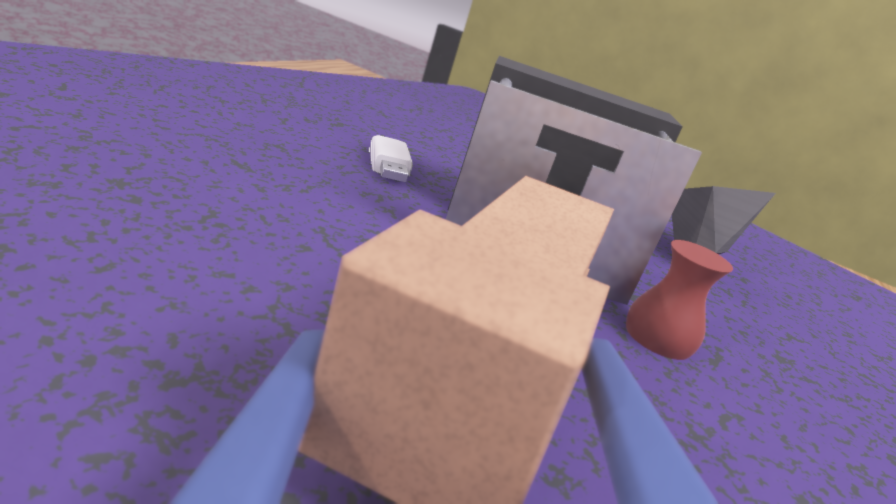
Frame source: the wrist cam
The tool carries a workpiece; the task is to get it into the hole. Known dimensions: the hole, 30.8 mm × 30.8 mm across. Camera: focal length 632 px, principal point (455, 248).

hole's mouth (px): (568, 176)
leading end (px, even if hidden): (554, 233)
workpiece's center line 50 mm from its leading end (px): (516, 284)
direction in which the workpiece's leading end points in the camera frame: [0.34, -0.29, 0.90]
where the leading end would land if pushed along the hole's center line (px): (552, 202)
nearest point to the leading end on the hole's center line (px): (572, 203)
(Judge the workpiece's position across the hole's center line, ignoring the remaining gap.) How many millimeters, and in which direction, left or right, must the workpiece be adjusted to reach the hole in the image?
6.9 mm, right
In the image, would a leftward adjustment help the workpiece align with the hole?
No
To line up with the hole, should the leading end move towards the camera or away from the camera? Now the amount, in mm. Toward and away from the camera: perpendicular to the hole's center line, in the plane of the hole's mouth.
towards, 9.4 mm
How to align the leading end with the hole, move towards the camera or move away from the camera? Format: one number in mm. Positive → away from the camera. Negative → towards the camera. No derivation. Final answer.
-9.4
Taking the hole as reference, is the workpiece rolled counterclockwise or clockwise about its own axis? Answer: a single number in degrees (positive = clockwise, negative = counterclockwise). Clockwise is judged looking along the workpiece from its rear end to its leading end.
-2
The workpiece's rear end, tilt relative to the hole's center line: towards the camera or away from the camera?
towards
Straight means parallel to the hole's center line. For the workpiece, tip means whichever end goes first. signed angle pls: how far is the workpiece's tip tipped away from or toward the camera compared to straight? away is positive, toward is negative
+7°
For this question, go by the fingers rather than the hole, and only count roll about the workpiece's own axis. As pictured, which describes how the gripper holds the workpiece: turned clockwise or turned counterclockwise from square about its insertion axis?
It's held turned clockwise from square.
